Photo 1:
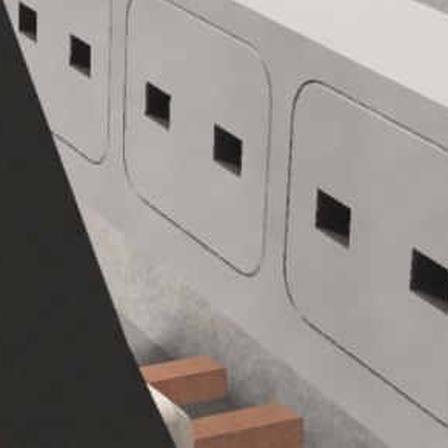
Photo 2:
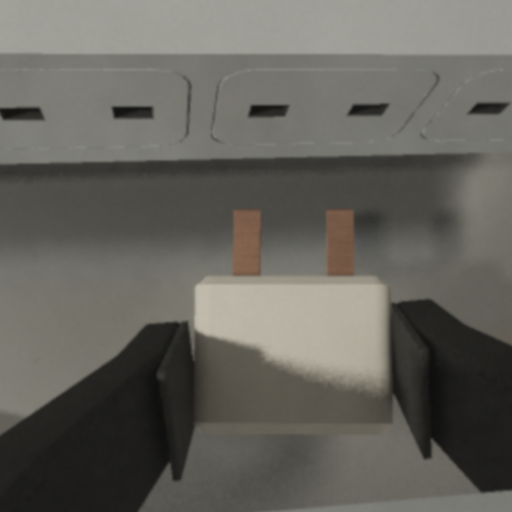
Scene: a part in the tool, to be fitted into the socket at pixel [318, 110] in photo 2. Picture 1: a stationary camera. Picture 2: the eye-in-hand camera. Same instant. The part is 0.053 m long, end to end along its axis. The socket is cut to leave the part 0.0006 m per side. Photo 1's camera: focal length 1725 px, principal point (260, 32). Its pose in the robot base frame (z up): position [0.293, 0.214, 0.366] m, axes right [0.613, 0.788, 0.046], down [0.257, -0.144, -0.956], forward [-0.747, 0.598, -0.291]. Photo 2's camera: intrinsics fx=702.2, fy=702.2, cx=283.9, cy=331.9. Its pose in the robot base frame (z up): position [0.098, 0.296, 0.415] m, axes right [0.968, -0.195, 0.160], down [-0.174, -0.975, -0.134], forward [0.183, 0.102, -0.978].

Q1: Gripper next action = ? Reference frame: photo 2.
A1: Swing the part's rear end 5.2 deg to the right, pivoting on its tip. Roll it 10.3 deg clockwise, as seen from its rear end. Move the part 8 mm to the right and 18 mm nearer to the camera. Then slide it straight in.

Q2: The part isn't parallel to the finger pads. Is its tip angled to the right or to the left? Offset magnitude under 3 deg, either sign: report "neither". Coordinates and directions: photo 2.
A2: Right
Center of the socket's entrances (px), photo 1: (379, 248)
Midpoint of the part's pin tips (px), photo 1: (254, 398)
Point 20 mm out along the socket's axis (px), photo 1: (248, 277)
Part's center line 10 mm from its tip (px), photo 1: (184, 412)
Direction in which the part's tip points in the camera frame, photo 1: [0.90, -0.09, 0.43]
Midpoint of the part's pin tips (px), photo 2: (293, 210)
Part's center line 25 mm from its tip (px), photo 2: (293, 314)
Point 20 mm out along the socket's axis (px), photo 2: (327, 200)
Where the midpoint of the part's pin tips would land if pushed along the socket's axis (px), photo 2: (287, 146)
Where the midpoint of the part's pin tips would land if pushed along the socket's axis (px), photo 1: (355, 372)
